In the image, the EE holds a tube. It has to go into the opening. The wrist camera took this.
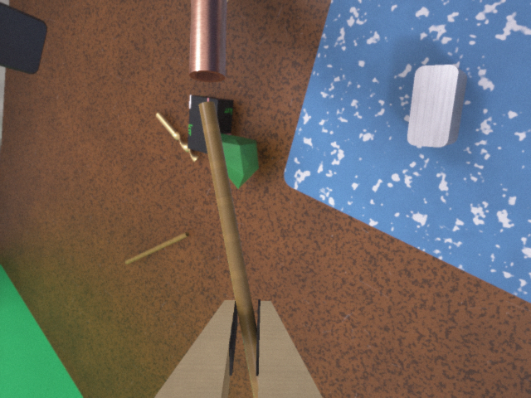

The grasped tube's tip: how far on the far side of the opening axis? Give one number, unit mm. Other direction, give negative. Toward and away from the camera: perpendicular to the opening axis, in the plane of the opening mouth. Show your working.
Tip at (206, 104), opening at (207, 76)
Gap along the axis ≈ 11.0 mm
Pushed straight in, it lands at (207, 73)
Its miss has a component of 2.9 px nearer to the camera
Scale that way ≈ 0.9 px/mm
Offset = 2.9 / 0.9 = 3.2 mm
Answer: -3.2
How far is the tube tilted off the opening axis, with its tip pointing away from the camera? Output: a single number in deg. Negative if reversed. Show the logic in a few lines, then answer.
If it were straight, the tube would be seen about 76° from end-on
It's seen about 74° from end-on
Its tail end leans 76 - 74 = 2° nearer to the camera, so its tip points further from the camera
Answer: 2
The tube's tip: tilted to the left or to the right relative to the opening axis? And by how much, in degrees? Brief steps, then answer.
Tip at (206, 104)
50 mm back along its center line: (232, 239)
If it were straight, that would be at (203, 241)
The difference has a component of 28.5 px to the right
At about 2.78 px/mm, that's 28.5 / 2.78 = 10.3 mm
Its tail end leans asin(10.3 / 50) = 12° that way, so its tip points to the left
Answer: 12° left
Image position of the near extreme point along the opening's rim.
(207, 72)
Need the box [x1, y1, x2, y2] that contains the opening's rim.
[194, 72, 220, 80]
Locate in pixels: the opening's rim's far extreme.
(207, 80)
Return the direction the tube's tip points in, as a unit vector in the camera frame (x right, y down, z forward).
[-0.18, -0.98, 0.00]
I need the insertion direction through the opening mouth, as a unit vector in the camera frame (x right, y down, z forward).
[0.02, -1.00, 0.00]
